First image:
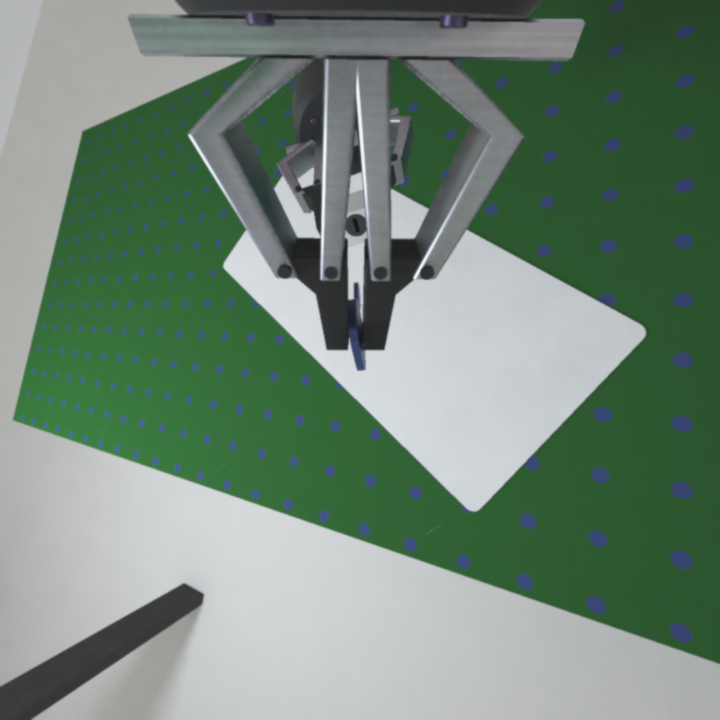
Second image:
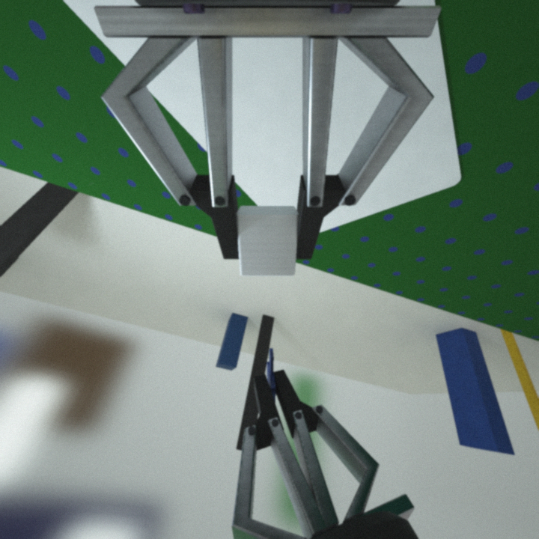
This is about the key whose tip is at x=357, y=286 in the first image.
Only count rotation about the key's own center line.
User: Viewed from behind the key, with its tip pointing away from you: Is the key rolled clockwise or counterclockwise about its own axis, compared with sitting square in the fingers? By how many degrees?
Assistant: counterclockwise, 10°
